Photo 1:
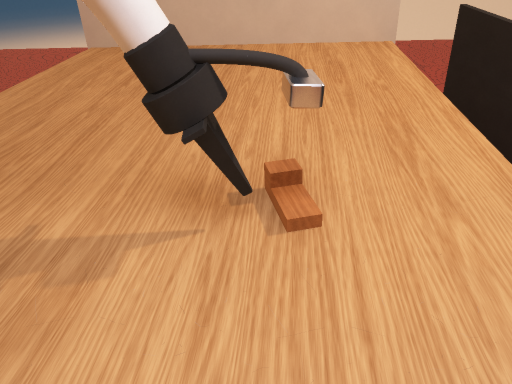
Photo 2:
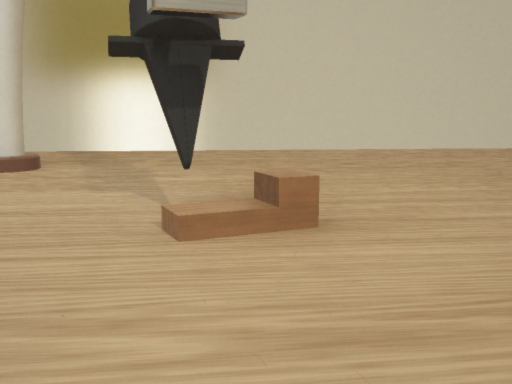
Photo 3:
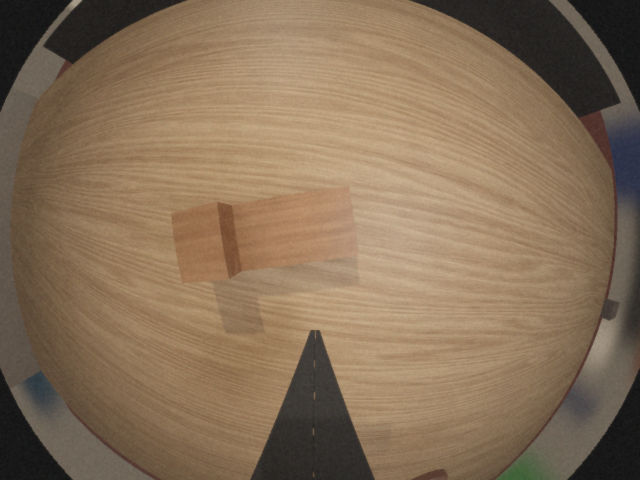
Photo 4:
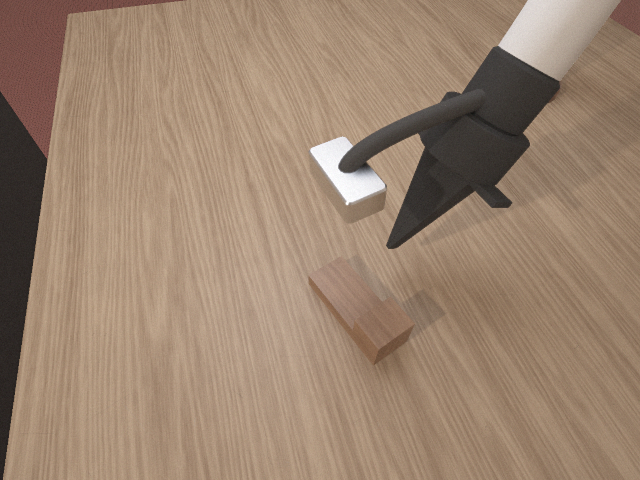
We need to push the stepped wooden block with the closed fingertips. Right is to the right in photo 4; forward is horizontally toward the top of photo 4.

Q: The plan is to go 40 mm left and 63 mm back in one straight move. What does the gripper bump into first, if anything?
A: Nothing
